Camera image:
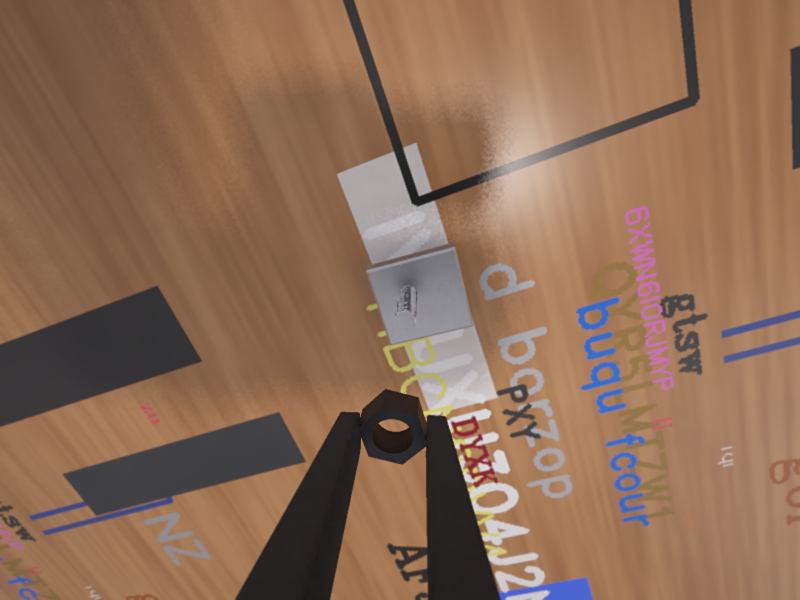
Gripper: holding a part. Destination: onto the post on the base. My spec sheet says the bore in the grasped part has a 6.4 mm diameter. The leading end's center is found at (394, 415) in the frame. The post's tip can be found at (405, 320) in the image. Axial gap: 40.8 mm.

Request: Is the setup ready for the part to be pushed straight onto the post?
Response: Yes. It's lined up and straight, so slide it straight on.
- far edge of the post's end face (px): (404, 330)
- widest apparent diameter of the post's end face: 21 px
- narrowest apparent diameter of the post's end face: 19 px
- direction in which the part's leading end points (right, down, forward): [0.06, -0.33, 0.94]
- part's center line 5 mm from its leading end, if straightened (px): (392, 436)
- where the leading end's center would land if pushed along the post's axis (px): (405, 321)
